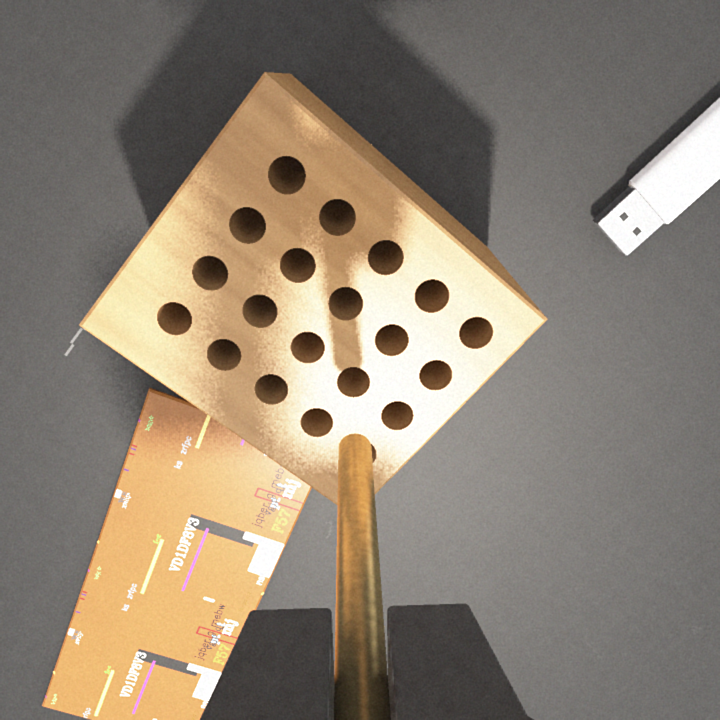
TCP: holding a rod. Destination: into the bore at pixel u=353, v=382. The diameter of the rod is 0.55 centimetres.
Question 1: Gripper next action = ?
Shift the rod 4 mm nearer to the camera. Then guide it straight in.
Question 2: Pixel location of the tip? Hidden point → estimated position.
x=354, y=446
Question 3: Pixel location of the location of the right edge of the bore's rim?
x=370, y=381
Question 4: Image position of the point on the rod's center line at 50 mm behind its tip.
x=361, y=684
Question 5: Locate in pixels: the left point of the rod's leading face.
x=342, y=446
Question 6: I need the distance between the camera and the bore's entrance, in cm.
13.2 cm
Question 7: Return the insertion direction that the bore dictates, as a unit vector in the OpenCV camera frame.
[-0.02, -0.37, 0.93]
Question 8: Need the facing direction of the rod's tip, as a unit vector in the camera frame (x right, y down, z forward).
[-0.02, -0.37, 0.93]
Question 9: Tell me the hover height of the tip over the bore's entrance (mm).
17 mm
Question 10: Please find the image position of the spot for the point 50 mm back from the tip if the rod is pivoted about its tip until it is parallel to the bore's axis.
x=361, y=684
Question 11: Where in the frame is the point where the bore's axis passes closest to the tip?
x=354, y=423
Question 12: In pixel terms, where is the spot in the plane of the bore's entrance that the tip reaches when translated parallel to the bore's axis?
x=353, y=402
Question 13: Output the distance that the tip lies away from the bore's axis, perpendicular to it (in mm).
4 mm
